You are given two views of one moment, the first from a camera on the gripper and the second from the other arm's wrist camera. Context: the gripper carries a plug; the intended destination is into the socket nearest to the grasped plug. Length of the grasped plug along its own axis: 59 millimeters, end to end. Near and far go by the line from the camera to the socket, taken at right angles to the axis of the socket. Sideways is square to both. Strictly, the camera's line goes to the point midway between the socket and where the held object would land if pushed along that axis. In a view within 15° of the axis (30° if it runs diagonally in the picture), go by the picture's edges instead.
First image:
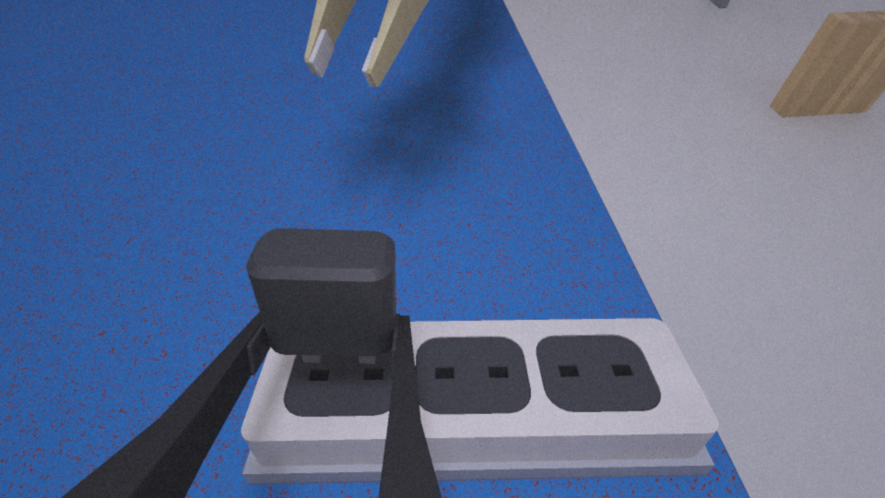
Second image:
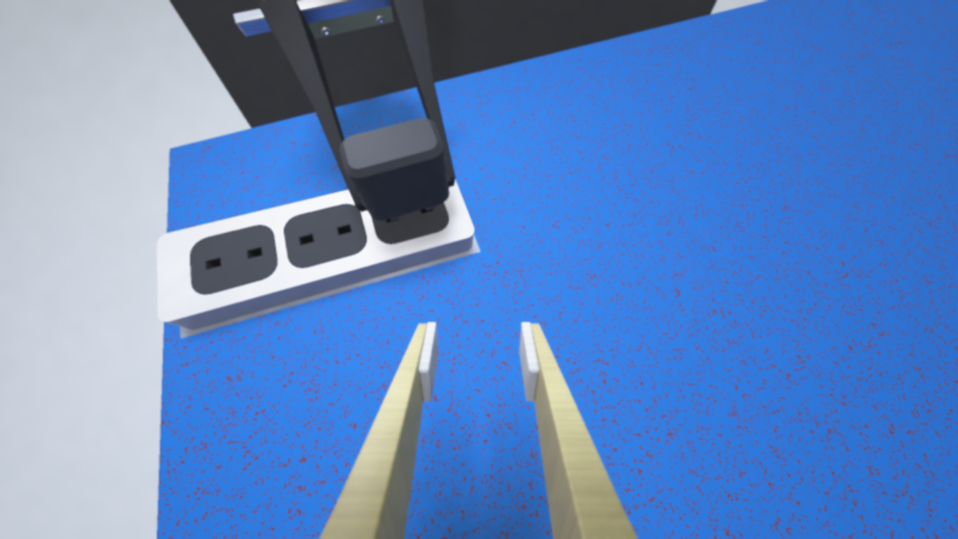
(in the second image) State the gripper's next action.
Swing the plug's back end 3° right, pivoting on its tip. Move the plug 2.4 mm left and 3.2 mm to the far side. Then slide it straight in.
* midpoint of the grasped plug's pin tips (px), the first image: (340,359)
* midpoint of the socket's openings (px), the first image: (346,374)
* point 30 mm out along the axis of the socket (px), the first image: (334,325)
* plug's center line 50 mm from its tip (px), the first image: (325,268)
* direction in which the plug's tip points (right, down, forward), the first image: [-0.05, 0.77, 0.64]
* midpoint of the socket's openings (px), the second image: (409,212)
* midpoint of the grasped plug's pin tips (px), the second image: (413,212)
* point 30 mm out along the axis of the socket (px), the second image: (402,183)
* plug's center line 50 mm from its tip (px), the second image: (394,156)
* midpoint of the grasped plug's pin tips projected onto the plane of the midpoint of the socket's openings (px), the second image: (414,216)
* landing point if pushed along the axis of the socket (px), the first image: (342,367)
